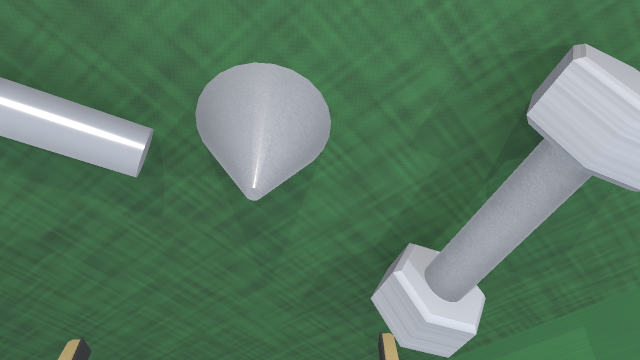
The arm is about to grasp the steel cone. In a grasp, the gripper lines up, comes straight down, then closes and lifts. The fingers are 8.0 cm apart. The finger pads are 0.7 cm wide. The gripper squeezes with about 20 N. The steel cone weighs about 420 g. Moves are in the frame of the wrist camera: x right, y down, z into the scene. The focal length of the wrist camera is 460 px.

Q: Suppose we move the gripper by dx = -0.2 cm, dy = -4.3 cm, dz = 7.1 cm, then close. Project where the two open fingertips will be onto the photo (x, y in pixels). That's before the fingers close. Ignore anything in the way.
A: (167, 185) and (353, 181)

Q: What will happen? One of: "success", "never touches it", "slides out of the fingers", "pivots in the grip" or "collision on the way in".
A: slides out of the fingers
